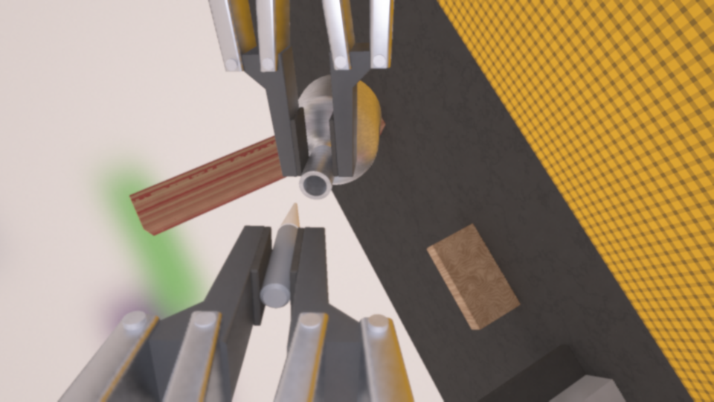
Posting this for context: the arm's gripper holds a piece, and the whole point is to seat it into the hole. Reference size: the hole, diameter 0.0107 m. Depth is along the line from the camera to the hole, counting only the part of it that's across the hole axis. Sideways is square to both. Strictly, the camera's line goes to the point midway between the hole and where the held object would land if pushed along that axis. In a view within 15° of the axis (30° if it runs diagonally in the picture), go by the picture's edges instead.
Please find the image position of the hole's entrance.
(315, 185)
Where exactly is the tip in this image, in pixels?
(295, 204)
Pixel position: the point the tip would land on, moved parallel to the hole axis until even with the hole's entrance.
(301, 189)
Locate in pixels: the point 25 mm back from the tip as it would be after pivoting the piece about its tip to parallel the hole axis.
(281, 240)
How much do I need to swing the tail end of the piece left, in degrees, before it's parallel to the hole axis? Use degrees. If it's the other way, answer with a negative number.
4
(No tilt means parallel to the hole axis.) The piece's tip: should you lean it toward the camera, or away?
toward
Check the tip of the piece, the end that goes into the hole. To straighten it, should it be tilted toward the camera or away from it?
Toward the camera
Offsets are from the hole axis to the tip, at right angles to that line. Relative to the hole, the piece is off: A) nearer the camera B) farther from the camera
B
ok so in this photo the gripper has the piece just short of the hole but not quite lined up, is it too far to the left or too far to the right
too far to the left
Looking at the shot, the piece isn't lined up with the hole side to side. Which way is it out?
Left
